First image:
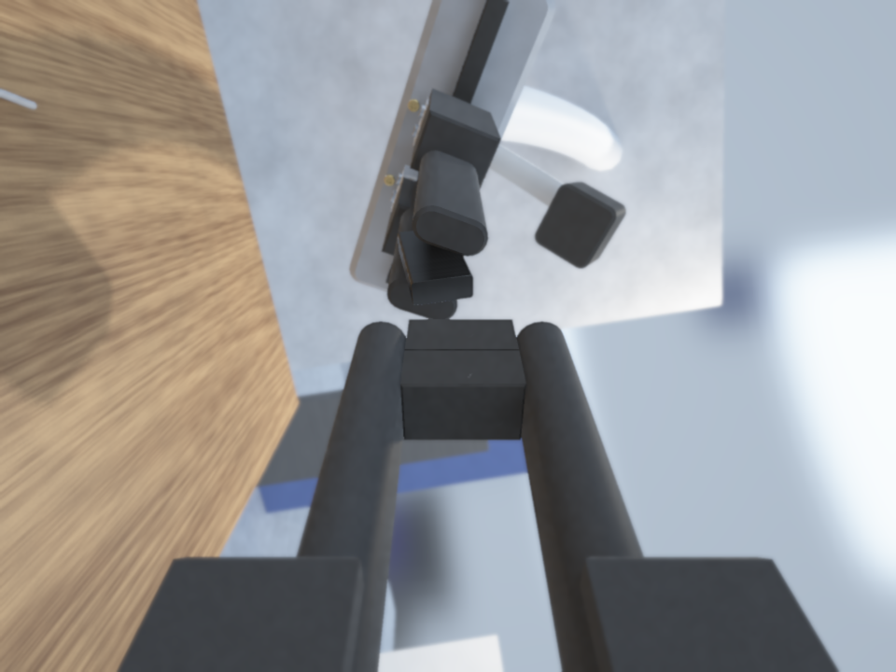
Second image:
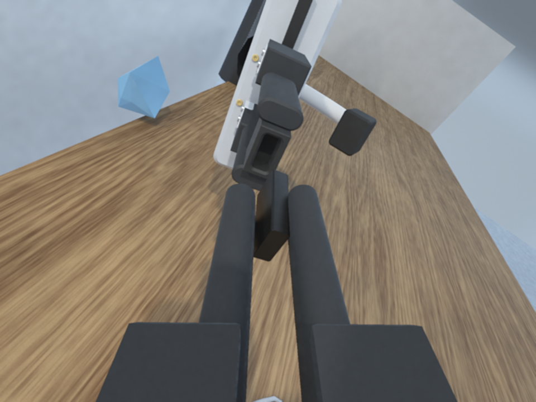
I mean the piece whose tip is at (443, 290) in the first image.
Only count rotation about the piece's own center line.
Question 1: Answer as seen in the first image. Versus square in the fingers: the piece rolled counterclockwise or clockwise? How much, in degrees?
Counterclockwise, 23°

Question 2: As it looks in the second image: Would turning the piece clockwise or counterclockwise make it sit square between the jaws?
Counterclockwise
